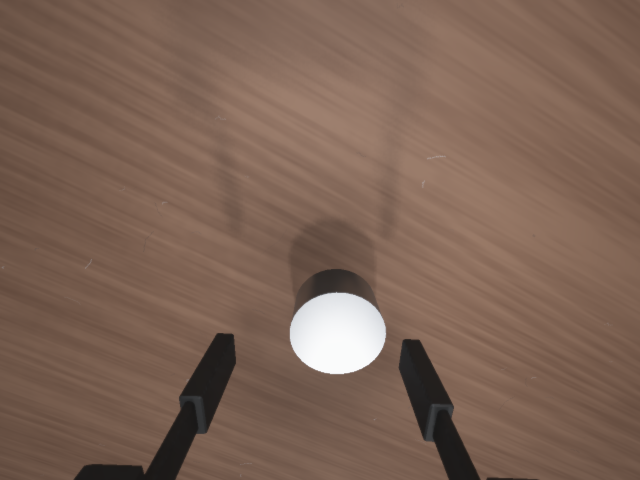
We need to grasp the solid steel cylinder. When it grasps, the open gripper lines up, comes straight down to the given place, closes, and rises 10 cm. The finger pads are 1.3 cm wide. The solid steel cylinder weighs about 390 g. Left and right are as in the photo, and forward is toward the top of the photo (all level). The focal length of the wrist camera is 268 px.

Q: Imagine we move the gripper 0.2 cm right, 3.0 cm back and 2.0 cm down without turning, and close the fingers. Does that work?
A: No.

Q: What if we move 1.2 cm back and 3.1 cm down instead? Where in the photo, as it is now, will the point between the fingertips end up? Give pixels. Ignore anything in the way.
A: (318, 329)
